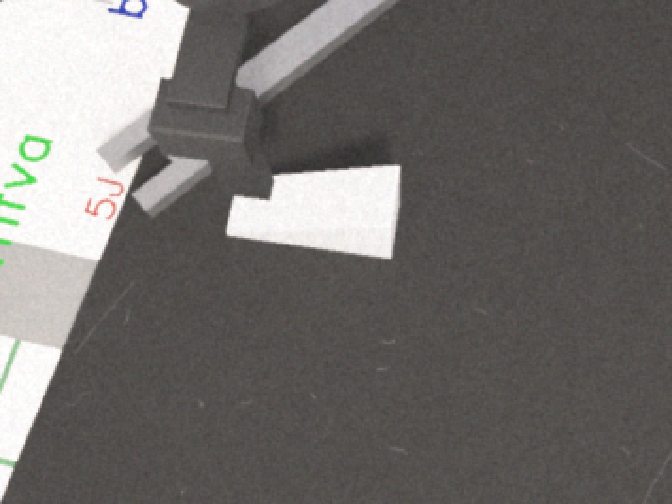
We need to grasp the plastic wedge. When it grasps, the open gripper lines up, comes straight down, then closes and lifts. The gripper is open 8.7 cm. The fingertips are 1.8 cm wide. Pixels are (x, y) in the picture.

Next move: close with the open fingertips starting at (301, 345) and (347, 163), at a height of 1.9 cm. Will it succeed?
Yes
